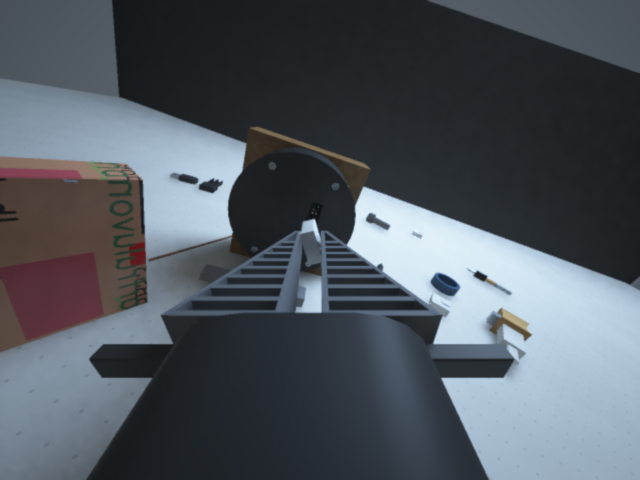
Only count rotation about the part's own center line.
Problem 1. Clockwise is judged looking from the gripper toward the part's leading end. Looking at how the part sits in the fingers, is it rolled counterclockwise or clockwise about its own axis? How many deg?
Counterclockwise, 14°
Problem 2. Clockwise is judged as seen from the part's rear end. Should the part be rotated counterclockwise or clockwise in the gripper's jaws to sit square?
Clockwise
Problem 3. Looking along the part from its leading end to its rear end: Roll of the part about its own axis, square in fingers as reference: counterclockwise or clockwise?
Clockwise
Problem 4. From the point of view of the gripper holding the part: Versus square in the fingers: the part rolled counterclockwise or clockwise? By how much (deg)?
Counterclockwise, 14°
